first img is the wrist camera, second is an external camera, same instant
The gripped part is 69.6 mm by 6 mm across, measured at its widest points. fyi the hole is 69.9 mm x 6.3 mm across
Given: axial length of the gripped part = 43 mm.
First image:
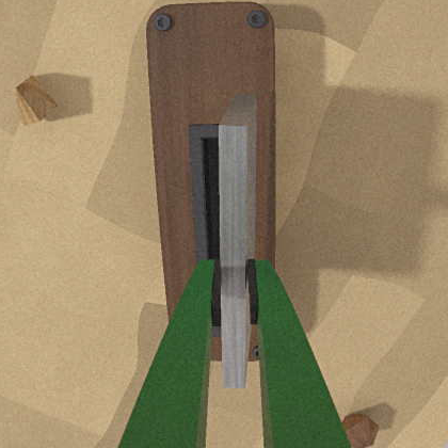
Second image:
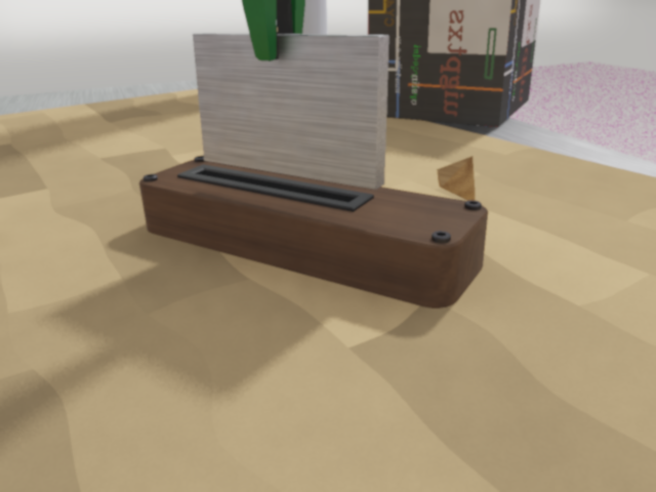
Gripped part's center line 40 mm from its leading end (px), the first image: (234, 268)
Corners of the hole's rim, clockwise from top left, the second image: (192, 172), (203, 168), (357, 195), (348, 201)
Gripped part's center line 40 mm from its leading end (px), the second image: (282, 44)

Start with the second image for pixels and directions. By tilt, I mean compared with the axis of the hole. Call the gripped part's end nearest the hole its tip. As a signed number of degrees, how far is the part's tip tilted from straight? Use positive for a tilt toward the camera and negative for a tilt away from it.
+3°

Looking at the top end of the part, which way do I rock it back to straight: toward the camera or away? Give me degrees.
Toward the camera, 3°
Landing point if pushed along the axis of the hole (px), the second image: (288, 198)
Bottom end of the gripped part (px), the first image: (245, 206)
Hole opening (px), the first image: (216, 240)
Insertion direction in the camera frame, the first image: [0.04, -0.37, 0.93]

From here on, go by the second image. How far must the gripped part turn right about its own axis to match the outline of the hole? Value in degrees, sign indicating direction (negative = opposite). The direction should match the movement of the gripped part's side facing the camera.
1

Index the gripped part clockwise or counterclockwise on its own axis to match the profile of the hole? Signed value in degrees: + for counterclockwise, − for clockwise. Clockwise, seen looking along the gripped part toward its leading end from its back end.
1
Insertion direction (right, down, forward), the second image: [0.03, 0.91, 0.42]

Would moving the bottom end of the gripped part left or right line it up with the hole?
Left

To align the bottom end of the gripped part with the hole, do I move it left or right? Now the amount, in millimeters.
Left, 6 mm
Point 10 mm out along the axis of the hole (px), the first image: (214, 253)
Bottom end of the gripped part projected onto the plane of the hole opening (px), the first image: (246, 196)

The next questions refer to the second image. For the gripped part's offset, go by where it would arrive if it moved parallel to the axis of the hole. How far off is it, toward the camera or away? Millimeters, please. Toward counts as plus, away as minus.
+18 mm

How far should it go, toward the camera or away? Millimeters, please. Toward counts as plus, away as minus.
-18 mm
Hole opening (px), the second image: (269, 183)
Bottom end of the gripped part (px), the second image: (287, 172)
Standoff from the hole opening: 10 mm
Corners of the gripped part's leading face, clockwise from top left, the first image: (235, 93), (256, 93), (253, 304), (235, 303)
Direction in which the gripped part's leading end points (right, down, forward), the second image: [0.01, 0.93, 0.38]
